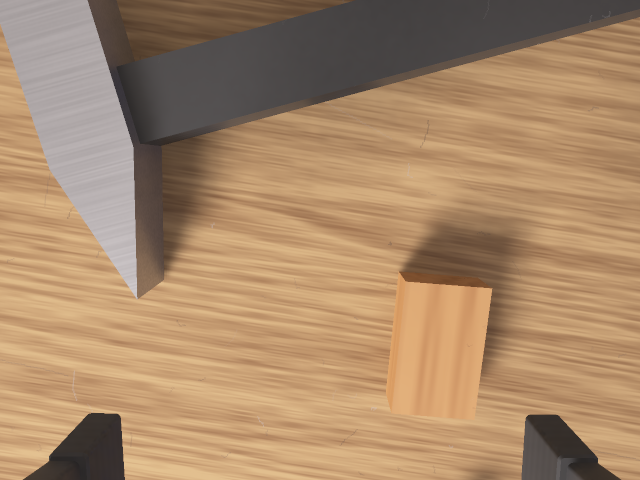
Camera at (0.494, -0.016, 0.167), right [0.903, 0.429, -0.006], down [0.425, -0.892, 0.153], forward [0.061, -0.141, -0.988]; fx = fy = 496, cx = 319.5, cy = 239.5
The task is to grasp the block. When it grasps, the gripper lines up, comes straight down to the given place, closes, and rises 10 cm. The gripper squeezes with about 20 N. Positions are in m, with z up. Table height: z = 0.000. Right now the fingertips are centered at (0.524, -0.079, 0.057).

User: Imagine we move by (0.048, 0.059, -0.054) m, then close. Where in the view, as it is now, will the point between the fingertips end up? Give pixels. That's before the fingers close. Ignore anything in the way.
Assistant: (527, 273)

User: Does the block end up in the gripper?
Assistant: No.

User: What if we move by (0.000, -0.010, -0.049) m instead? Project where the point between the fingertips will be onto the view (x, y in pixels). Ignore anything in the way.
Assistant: (310, 395)

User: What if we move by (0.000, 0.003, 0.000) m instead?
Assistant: (328, 444)

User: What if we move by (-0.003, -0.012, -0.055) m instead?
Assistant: (299, 391)

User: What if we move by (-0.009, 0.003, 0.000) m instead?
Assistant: (292, 430)

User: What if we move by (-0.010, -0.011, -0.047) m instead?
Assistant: (280, 389)
